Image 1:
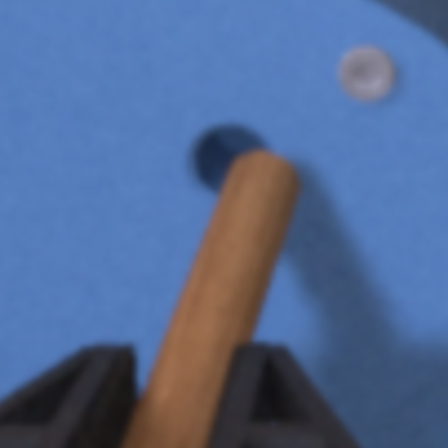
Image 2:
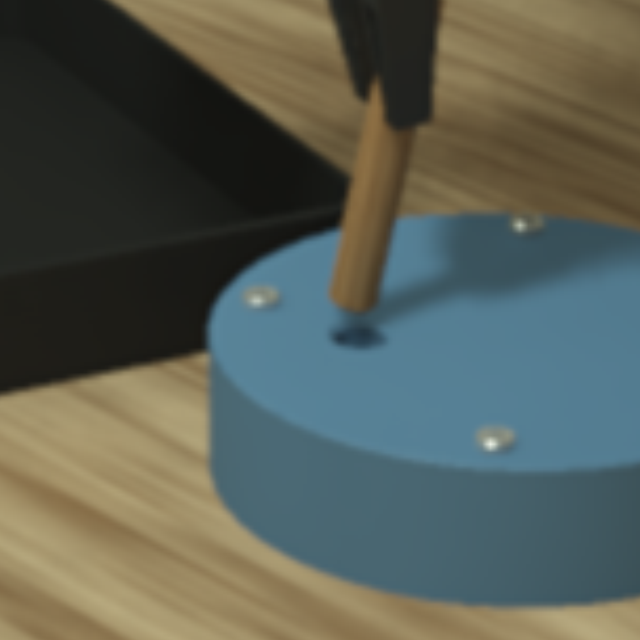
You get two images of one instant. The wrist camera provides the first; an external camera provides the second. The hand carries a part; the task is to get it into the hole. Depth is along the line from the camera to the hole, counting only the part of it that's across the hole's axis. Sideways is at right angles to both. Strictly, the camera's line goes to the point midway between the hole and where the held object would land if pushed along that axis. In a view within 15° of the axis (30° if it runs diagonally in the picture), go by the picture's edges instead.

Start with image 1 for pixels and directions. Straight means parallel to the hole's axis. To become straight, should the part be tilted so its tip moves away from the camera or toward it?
It should be tilted so its tip moves away from the camera.
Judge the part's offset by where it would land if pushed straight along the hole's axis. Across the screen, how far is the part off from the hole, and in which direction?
4.4 mm to the right
